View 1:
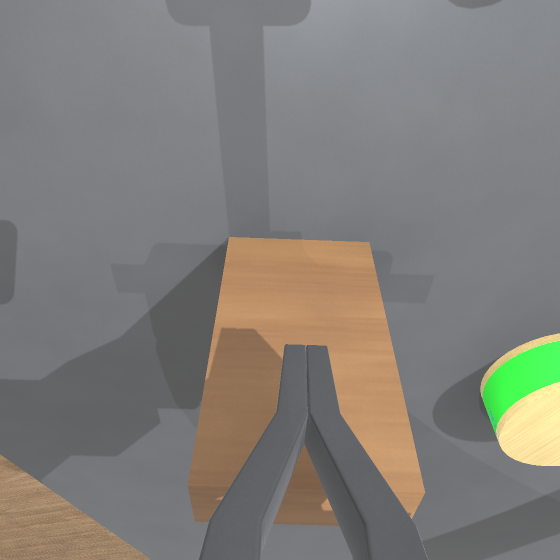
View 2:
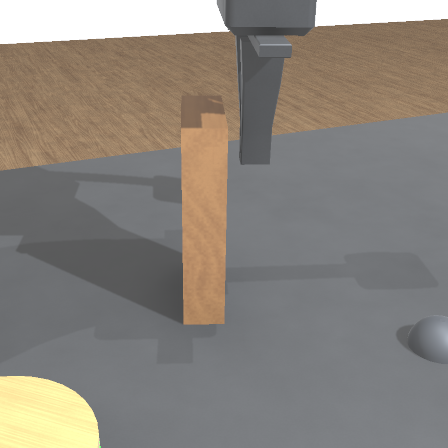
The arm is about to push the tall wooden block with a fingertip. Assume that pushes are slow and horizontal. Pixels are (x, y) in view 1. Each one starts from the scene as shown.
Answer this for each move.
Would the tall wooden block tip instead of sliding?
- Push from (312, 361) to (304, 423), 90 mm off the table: Yes.
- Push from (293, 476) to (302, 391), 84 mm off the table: Yes.
